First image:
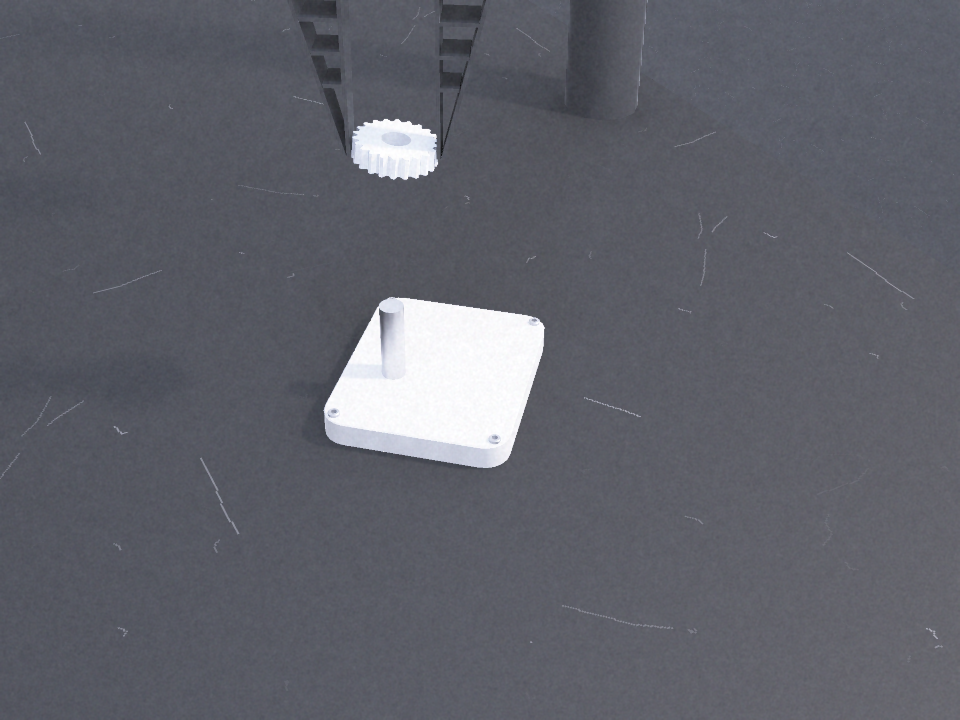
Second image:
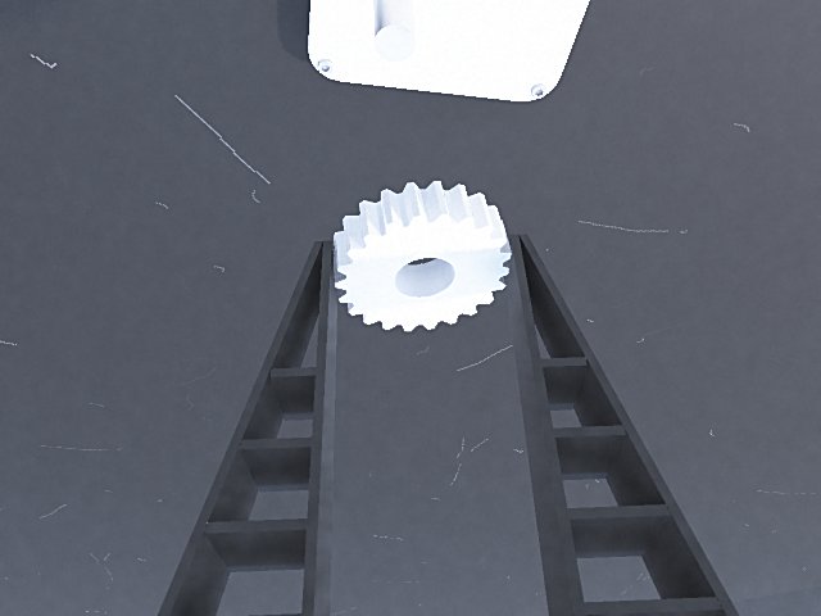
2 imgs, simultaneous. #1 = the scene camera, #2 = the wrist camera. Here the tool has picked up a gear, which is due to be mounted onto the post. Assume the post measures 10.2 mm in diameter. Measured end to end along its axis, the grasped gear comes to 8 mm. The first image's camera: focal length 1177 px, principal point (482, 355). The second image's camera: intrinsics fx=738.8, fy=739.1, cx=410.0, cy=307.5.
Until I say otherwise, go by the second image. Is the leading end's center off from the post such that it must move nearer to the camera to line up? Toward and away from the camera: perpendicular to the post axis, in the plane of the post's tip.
no
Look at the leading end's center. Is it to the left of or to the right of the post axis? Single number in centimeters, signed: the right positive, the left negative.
0.3
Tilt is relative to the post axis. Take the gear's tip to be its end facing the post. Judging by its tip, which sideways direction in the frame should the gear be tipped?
Right
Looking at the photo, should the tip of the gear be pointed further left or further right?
It should be pointed further right.
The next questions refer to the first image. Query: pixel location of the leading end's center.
(394, 158)
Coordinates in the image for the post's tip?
(391, 305)
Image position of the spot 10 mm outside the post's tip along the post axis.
(390, 285)
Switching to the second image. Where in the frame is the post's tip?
(394, 44)
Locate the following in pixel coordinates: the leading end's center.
(418, 245)
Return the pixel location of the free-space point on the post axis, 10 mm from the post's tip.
(395, 69)
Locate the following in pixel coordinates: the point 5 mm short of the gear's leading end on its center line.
(422, 265)
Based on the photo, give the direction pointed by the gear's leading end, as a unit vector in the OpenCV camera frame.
[-0.14, -0.79, 0.59]
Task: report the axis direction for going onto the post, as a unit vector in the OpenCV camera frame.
[-0.03, -0.80, 0.60]
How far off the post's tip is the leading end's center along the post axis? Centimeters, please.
6.6 cm
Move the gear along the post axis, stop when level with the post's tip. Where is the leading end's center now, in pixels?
(407, 38)
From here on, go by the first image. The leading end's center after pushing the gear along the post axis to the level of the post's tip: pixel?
(398, 304)
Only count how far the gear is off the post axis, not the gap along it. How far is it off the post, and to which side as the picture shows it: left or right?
3 mm to the right
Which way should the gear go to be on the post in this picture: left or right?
left
